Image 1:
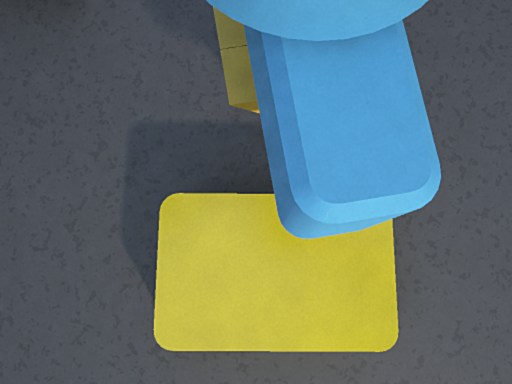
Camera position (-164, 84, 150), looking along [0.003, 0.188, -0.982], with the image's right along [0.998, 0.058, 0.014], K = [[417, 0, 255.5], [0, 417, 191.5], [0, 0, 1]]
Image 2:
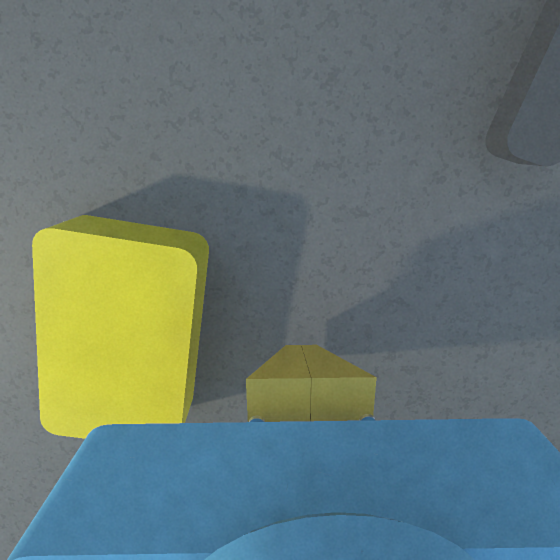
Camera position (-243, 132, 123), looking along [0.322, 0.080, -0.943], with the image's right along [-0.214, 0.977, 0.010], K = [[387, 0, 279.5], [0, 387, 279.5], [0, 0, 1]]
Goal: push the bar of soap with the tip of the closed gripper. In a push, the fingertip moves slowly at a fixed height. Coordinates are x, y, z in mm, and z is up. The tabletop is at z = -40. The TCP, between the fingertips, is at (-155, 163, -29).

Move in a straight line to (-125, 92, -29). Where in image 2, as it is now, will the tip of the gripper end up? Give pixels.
(136, 388)

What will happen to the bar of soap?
It slides, and turns clockwise by about 35° (seen from above).
